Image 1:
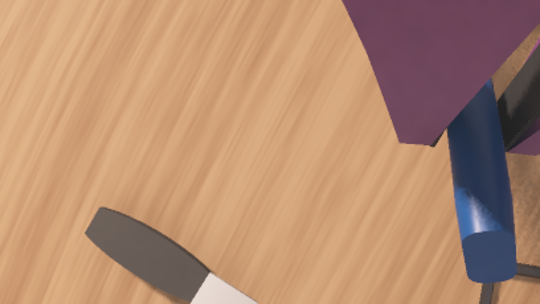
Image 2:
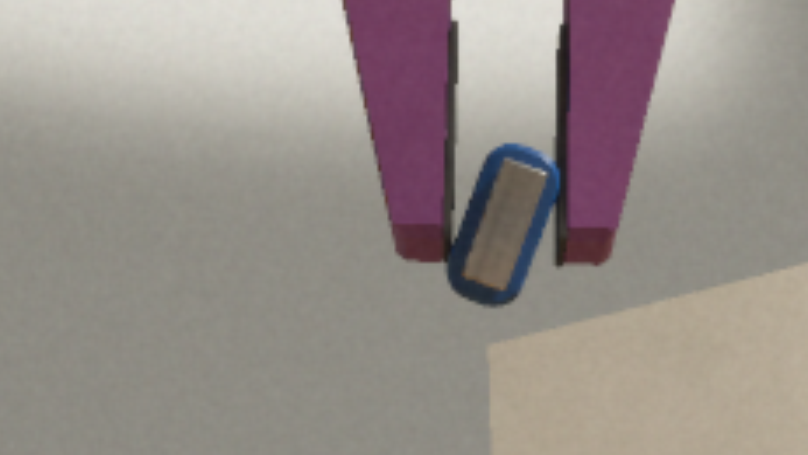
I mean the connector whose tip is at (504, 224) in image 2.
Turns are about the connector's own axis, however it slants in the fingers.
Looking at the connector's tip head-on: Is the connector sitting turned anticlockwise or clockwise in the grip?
clockwise
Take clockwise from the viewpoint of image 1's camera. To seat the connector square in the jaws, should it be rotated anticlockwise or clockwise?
clockwise
